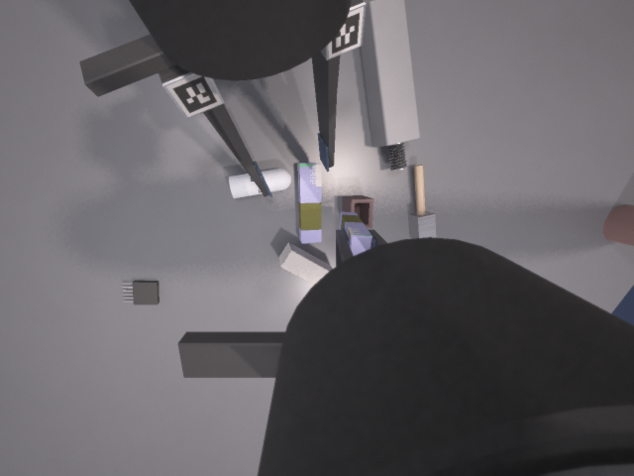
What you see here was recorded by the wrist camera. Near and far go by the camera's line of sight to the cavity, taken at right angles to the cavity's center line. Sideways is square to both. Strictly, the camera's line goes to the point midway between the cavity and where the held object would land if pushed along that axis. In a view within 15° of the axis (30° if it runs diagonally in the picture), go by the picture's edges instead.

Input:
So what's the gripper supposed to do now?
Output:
Swing the held block's tail end 7 degrees up in the image and 9 degrees away from the camera, pivoting on its tip. Roll it 4 degrees counterclockwise, as seen from its tail end. Shift the held block 13 mm up in the image and 11 mm away from the camera. Then slide it straight in.
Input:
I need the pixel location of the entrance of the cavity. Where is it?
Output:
x=362, y=214
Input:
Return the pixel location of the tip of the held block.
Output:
x=347, y=222
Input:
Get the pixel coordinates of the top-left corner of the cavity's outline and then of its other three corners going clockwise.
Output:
x=355, y=203, x=370, y=202, x=369, y=224, x=354, y=225
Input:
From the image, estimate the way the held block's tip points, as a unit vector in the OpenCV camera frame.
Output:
[0.00, -0.29, 0.96]
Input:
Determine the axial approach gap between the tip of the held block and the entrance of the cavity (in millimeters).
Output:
7 mm
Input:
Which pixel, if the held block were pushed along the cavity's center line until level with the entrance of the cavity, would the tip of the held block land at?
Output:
x=344, y=221
